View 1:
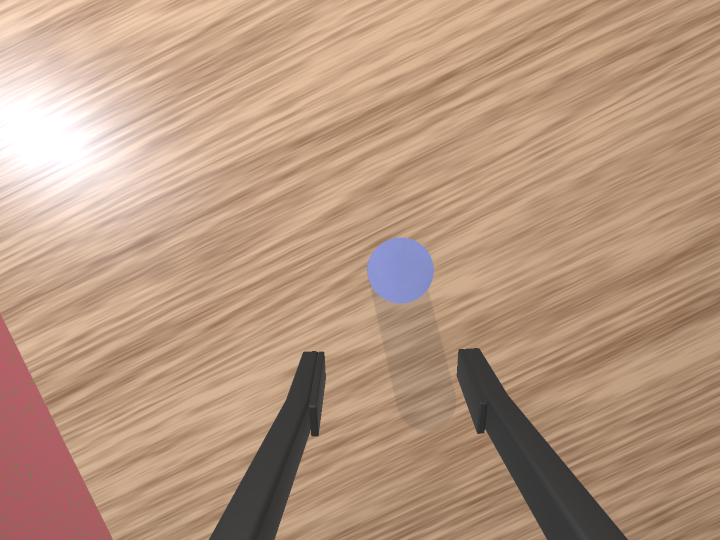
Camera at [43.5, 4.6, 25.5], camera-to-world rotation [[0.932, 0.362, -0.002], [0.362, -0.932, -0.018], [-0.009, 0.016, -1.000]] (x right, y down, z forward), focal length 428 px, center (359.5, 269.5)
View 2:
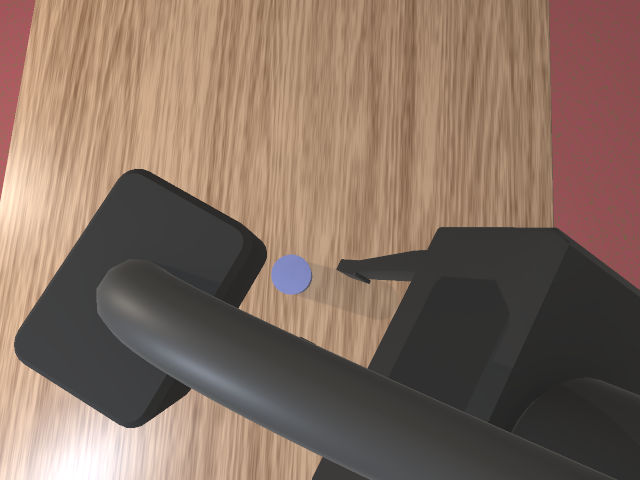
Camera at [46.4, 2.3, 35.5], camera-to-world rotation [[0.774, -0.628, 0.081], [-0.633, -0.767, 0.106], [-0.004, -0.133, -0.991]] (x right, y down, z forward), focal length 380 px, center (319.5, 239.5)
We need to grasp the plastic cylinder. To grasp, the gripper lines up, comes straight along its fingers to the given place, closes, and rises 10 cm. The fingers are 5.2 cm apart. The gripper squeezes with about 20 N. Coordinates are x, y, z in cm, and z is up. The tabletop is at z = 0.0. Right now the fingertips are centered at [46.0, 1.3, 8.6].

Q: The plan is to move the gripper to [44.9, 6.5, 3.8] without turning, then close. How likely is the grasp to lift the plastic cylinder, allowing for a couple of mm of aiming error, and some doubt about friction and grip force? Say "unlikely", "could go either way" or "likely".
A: could go either way

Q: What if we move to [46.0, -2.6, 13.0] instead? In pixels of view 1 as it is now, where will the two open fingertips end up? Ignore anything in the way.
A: [264, 522] and [441, 519]

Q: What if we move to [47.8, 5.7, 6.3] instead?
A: [402, 276] and [519, 273]
